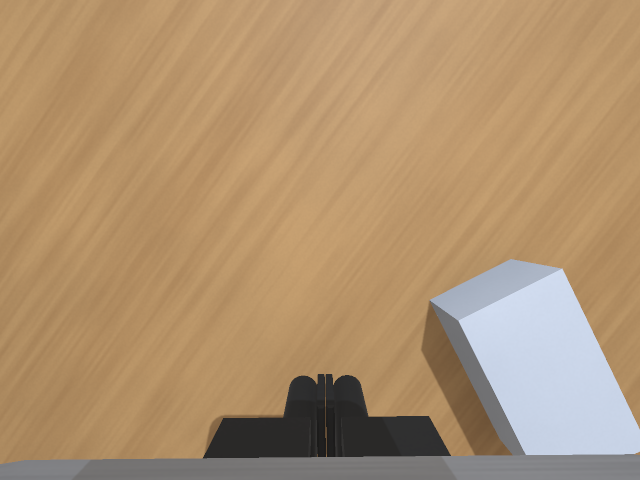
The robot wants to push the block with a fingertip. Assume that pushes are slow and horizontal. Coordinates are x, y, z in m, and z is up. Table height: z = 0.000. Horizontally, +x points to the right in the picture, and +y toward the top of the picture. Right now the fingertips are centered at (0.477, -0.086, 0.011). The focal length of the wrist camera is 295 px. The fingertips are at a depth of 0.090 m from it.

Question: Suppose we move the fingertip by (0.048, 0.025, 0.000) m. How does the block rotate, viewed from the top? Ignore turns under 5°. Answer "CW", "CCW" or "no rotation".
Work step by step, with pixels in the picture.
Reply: The push goes from (325, 399) to (487, 317).
In the picture, it goes mostly right.
The center of mass is at (526, 365).
The push's line passes above the center of mass.
Pushing right, above the center of mass, turns it clockwise.
Answer: CW

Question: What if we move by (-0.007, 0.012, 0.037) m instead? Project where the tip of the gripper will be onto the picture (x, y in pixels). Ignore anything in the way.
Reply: (286, 457)
